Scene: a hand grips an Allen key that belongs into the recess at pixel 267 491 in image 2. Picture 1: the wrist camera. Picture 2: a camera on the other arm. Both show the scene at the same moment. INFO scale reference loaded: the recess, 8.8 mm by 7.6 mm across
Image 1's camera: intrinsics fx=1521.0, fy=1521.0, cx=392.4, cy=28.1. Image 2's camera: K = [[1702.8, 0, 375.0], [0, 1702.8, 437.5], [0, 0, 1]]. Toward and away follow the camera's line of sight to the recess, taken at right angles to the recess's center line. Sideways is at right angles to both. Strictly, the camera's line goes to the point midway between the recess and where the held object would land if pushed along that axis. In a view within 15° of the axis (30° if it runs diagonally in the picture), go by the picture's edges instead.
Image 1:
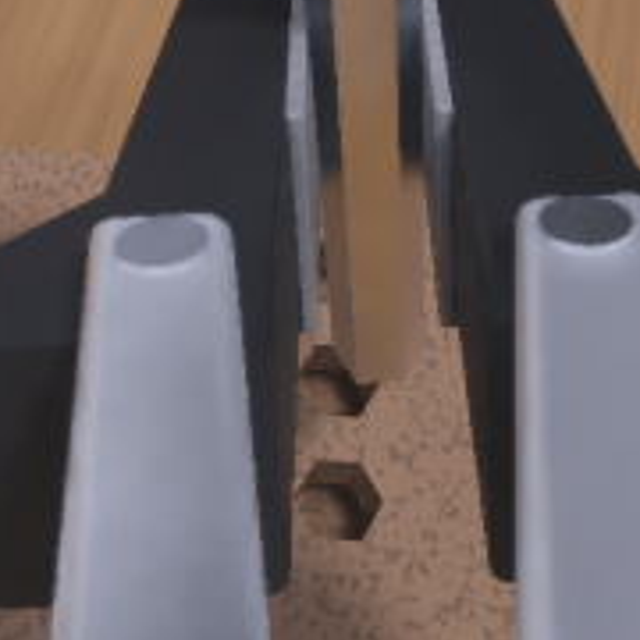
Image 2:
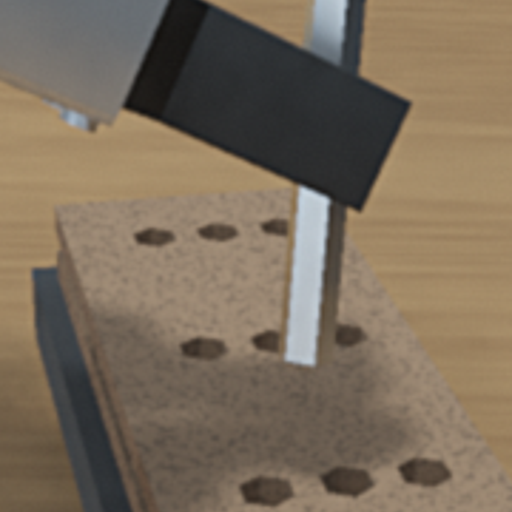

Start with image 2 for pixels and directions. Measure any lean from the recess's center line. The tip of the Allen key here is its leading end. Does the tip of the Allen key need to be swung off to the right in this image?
Yes.
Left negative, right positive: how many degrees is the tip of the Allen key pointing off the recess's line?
-3°
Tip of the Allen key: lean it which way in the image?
Right
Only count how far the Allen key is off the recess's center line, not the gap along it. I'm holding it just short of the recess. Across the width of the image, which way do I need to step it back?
To the left.
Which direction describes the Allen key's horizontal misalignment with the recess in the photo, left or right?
Right
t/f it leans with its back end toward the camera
false
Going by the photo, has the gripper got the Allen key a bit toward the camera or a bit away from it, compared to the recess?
A bit away from the camera, 2 mm.
